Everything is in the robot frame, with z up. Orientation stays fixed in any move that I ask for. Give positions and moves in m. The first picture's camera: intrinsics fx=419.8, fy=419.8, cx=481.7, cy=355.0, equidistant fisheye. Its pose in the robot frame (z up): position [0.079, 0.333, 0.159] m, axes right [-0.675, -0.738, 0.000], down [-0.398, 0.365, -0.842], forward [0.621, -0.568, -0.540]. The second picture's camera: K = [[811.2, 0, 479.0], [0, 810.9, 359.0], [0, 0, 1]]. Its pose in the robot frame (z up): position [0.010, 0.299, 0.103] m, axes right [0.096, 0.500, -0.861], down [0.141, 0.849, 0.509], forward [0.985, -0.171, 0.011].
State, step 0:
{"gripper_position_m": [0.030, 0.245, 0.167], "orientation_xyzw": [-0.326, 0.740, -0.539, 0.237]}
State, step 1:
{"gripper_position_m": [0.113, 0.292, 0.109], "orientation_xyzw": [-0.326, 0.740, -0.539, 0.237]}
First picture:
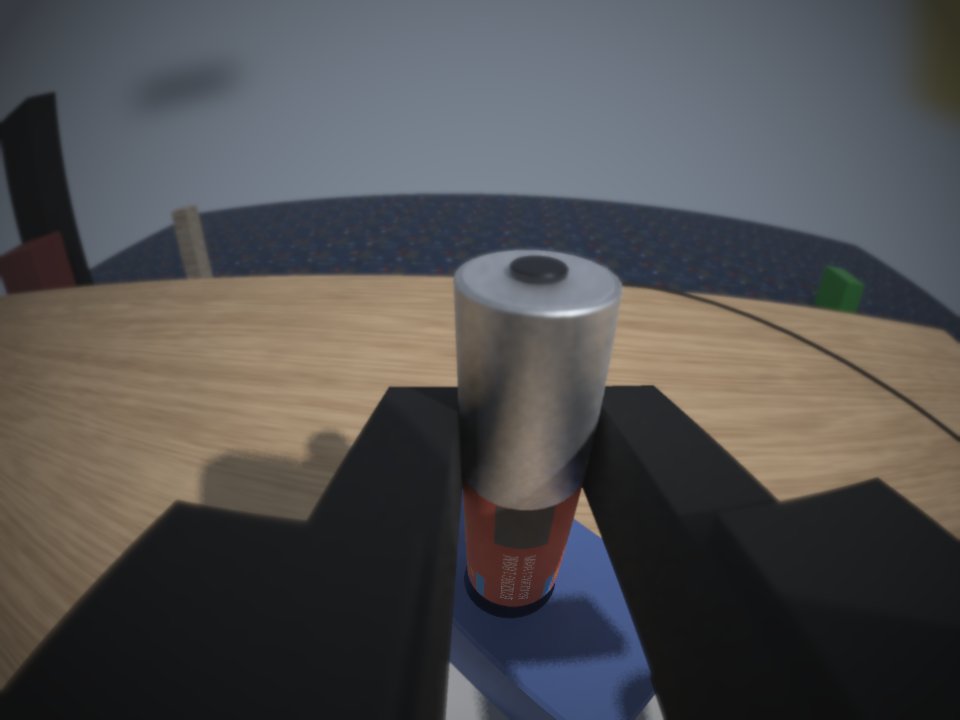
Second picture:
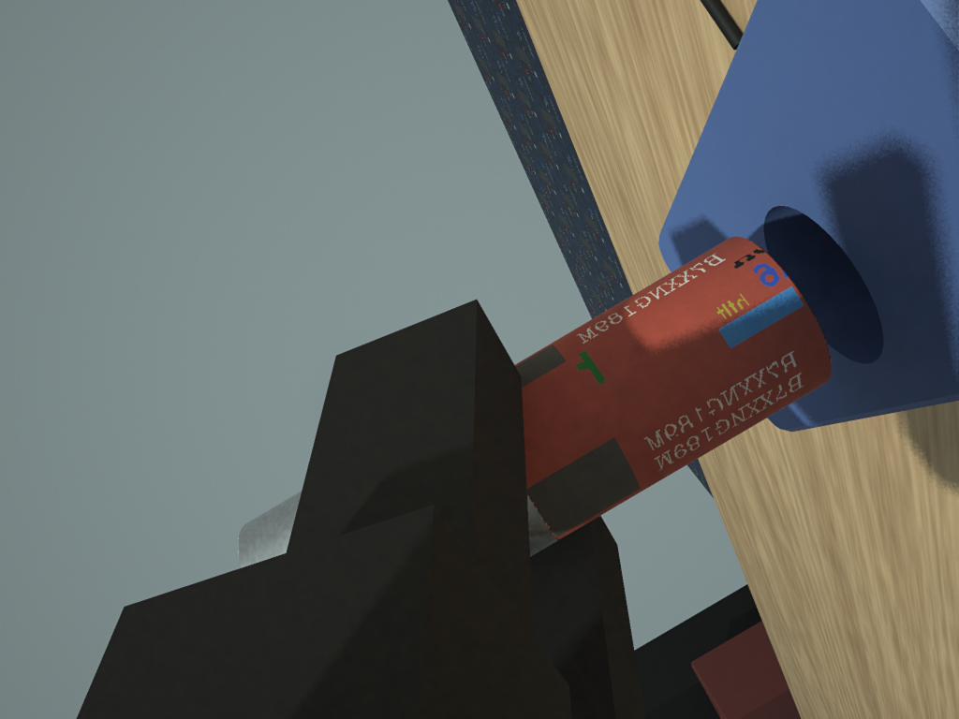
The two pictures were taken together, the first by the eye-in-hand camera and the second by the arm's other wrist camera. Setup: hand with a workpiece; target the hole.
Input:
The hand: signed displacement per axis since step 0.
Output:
[0.083, 0.047, -0.058]
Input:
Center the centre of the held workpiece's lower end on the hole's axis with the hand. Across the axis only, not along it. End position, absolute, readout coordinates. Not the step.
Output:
[0.113, 0.292, 0.109]
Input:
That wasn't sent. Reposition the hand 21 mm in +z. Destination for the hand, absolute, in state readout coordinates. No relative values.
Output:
[0.113, 0.292, 0.130]
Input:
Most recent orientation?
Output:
[-0.326, 0.740, -0.539, 0.237]
